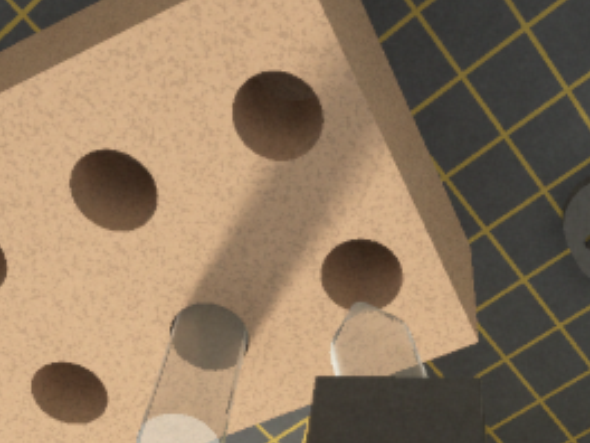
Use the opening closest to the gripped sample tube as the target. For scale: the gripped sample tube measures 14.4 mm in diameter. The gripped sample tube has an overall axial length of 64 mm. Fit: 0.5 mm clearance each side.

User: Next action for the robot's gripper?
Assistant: Tilt the gripped sample tube's rear end 11° to the left, pivoting on its tip. Move the gripped sample tube 0.9 mm toward the viewer. Then slide it straight in.
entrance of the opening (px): [361, 276]
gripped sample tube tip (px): [360, 310]
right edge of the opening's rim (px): [402, 280]
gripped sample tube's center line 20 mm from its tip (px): [378, 370]
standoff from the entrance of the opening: 10.7 mm
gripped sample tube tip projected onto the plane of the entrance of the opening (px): [362, 281]
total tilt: 11°
